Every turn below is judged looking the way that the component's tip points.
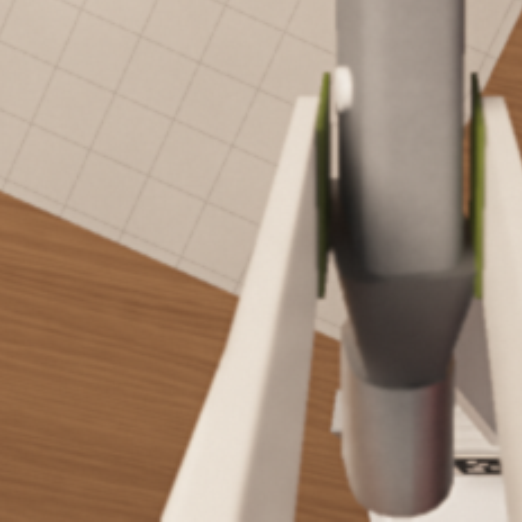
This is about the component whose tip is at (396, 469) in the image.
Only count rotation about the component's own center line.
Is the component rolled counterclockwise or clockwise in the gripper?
Counterclockwise
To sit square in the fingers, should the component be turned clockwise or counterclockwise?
Clockwise
